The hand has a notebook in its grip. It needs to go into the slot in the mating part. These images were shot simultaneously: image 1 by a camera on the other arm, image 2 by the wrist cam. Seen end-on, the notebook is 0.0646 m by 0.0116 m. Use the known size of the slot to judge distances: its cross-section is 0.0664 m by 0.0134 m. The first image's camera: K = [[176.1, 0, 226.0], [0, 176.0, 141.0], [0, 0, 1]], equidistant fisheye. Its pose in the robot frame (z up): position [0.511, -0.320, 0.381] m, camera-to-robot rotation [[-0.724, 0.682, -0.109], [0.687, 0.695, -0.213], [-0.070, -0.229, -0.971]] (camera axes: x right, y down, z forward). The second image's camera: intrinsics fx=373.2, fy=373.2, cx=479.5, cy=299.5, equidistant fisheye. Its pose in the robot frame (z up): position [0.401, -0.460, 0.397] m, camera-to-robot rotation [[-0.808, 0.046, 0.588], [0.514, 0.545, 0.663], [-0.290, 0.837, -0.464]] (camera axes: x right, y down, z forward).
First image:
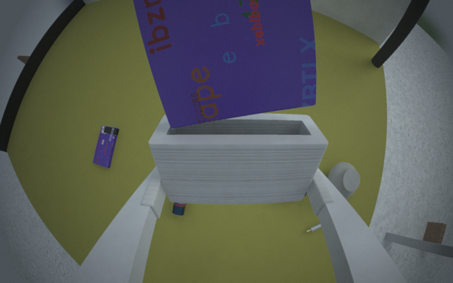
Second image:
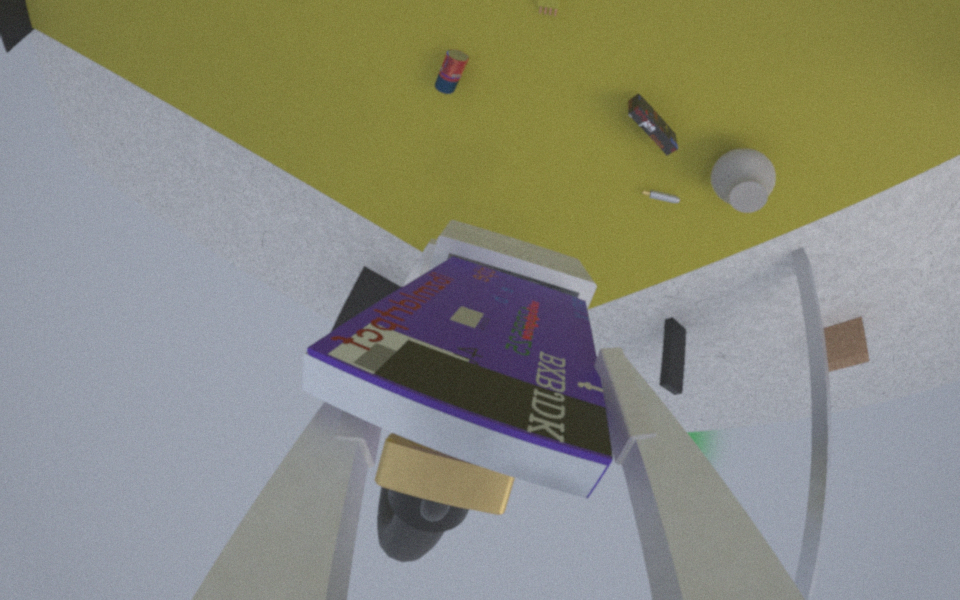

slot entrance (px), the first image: [240, 126]
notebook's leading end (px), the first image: [243, 111]
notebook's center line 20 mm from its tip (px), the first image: [236, 67]
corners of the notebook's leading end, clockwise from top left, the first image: [177, 119], [305, 98], [313, 105], [173, 129]
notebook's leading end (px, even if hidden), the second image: [515, 289]
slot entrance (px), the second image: [511, 285]
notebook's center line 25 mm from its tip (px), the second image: [507, 304]
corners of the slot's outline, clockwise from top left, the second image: [448, 252], [580, 292], [570, 316], [441, 278]
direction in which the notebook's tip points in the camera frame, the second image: [0.21, -0.28, 0.94]
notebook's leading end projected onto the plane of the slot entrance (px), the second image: [514, 283]
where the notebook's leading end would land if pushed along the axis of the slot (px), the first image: [242, 125]
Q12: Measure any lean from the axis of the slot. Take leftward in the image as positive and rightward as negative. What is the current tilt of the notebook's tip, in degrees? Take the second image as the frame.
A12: -8°
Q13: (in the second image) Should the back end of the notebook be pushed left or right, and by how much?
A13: Right, 8°
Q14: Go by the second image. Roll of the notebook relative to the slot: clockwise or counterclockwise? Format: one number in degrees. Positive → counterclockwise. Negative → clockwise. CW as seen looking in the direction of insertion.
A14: 2
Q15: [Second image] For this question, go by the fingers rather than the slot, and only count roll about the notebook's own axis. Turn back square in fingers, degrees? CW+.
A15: -15°
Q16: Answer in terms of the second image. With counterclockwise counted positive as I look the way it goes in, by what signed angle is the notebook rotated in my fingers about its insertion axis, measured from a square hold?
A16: -15°
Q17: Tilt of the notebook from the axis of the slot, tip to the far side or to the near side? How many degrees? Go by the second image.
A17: 7° to the far side
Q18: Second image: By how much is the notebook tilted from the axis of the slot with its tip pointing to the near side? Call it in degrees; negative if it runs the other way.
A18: -7
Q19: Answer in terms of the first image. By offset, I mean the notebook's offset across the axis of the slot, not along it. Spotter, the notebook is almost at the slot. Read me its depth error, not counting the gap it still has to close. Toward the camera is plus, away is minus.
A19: -1.3 mm
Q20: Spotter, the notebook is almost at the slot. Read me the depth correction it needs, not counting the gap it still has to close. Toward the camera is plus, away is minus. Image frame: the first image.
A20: +1.3 mm
